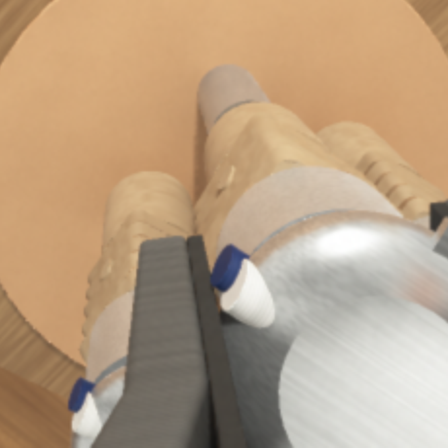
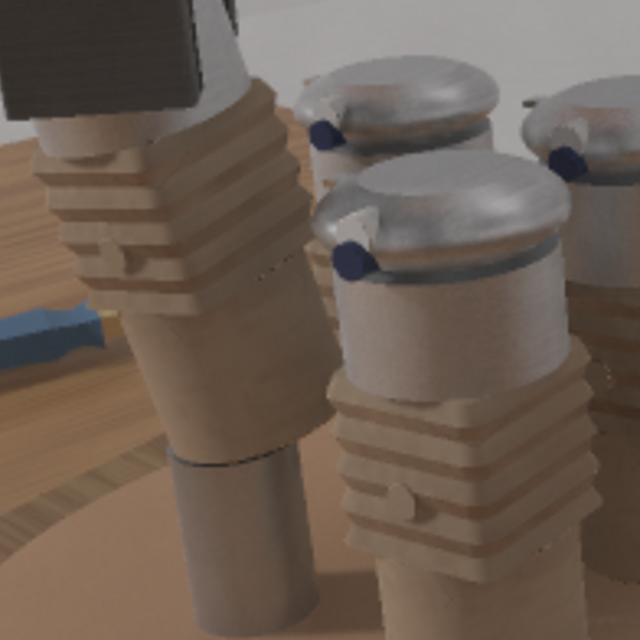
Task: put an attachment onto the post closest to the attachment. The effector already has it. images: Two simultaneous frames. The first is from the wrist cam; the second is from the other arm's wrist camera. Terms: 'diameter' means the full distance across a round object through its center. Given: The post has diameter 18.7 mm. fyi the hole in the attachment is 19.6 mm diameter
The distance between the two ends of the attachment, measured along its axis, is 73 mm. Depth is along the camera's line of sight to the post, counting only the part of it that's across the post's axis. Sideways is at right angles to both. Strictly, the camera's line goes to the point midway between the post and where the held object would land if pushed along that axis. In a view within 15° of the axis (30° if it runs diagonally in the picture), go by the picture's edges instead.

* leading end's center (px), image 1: (259, 157)
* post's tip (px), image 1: (248, 135)
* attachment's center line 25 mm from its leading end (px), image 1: (280, 199)
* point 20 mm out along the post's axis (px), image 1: (269, 179)
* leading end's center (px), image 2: (262, 413)
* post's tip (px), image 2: (232, 439)
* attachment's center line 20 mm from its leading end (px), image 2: (217, 294)
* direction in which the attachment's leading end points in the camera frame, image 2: [0.24, 0.89, 0.38]
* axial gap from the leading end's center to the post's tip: 2.8 mm
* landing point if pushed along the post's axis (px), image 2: (265, 431)
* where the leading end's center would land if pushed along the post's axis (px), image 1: (257, 152)

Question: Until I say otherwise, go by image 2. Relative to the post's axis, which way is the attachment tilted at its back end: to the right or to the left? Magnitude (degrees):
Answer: 11° left

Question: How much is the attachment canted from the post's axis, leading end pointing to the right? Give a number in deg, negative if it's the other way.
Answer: 11

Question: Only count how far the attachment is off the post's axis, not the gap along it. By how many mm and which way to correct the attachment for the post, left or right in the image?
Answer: 4.9 mm left

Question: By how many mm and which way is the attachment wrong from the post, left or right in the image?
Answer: 4.9 mm right

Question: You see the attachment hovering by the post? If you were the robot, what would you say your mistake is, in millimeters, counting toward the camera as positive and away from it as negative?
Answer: -1.0 mm

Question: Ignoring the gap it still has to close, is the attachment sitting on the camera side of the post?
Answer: No

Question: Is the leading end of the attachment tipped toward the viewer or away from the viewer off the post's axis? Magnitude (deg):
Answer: 2° away
